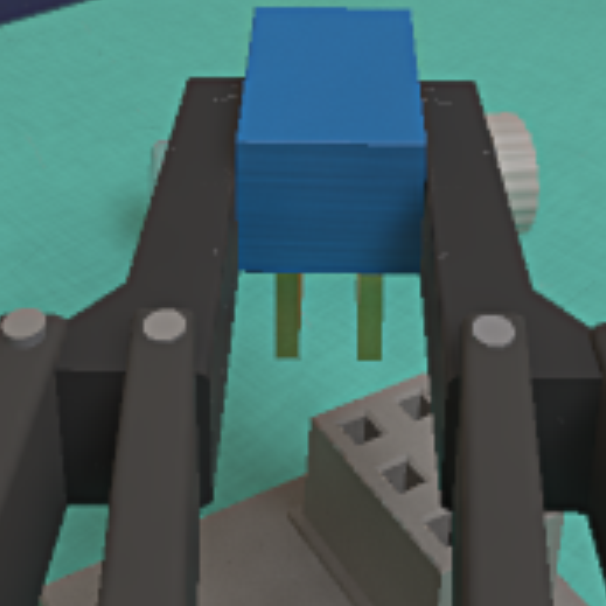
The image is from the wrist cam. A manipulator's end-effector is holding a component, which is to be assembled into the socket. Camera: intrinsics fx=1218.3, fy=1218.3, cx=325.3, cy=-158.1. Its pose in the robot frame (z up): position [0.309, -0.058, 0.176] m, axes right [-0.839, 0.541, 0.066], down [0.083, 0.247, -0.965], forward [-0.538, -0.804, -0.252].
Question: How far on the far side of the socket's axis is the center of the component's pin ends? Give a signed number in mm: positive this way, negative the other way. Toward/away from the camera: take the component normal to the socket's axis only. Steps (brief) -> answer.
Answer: Lower end at (329, 294), socket at (432, 460)
Gap along the axis ≈ 31.7 mm
Pushed straight in, it lands at (316, 463)
Its miss has a component of 18.7 px towards the camera
Scale that way ≈ 4.48 px/mm
Offset = 18.7 / 4.48 = 4.2 mm
Final answer: -4.2
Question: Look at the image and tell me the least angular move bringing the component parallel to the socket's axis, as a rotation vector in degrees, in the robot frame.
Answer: [3, -6, 0]
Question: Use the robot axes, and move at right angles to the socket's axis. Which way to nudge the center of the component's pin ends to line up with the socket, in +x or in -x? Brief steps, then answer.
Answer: Move right ≈ 19.0 mm, along [-0.78, 0.63, 0.00]
Move away from the camera ≈ 4.2 mm, along [-0.63, -0.78, 0.00]
x: 19.0 × -0.78 + 4.2 × -0.63 = -17.5 mm
Final answer: -x
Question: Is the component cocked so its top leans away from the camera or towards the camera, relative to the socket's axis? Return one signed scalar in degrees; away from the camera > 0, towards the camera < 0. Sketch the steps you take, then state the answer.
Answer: If it were straight, the component would be seen about 55° from end-on
It's seen about 49° from end-on
Its top leans 55 - 49 = 6° towards the camera, so its lower end points away from the camera
Final answer: -6
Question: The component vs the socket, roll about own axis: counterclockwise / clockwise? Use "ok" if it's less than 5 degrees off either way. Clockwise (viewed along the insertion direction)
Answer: Clockwise
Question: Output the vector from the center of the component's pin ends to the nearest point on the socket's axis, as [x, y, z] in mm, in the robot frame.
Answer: [-17.4, 8.7, 0.0]
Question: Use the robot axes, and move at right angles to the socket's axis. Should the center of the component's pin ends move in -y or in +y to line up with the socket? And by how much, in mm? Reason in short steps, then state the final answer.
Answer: Move right ≈ 19.0 mm, along [-0.78, 0.63, 0.00]
Move away from the camera ≈ 4.2 mm, along [-0.63, -0.78, 0.00]
y: 19.0 × 0.63 + 4.2 × -0.78 = 8.7 mm
Final answer: +y, 8.7 mm
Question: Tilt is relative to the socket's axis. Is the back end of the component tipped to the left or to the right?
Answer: left
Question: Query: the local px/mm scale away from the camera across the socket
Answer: 4.4
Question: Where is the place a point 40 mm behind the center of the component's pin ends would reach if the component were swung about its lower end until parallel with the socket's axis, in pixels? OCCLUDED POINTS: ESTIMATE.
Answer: (347, 60)
